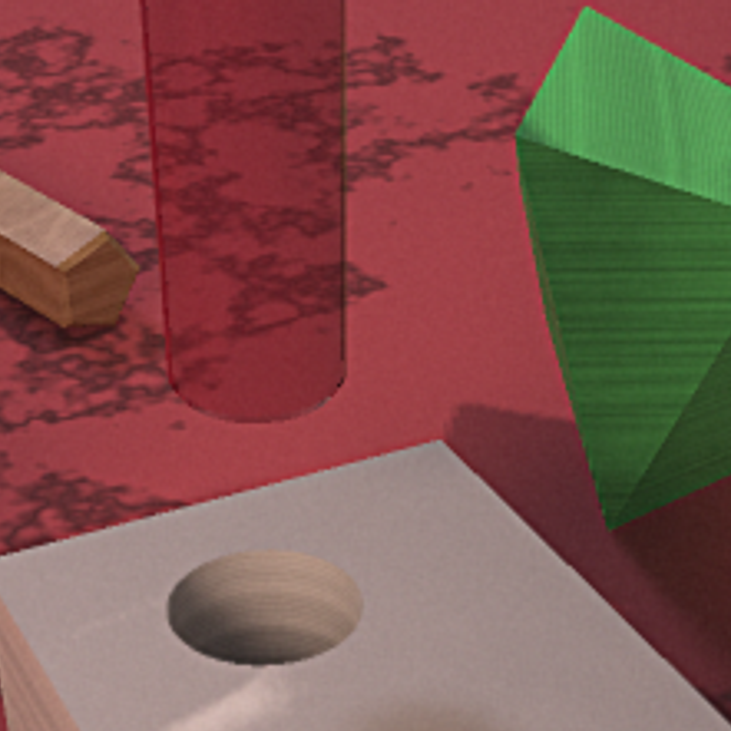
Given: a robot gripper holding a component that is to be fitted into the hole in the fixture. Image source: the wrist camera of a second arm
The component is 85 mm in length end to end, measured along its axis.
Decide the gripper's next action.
It's lined up and straight, so guide it straight in.
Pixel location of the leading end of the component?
(257, 382)
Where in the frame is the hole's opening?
(265, 605)
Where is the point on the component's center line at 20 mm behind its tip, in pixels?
(247, 115)
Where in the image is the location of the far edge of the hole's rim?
(262, 550)
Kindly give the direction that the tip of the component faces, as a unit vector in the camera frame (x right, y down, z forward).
[0.00, 0.75, 0.66]
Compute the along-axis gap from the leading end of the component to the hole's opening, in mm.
20.7 mm
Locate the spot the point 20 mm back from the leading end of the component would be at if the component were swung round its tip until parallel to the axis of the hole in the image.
(245, 115)
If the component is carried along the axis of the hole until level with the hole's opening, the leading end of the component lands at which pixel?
(267, 609)
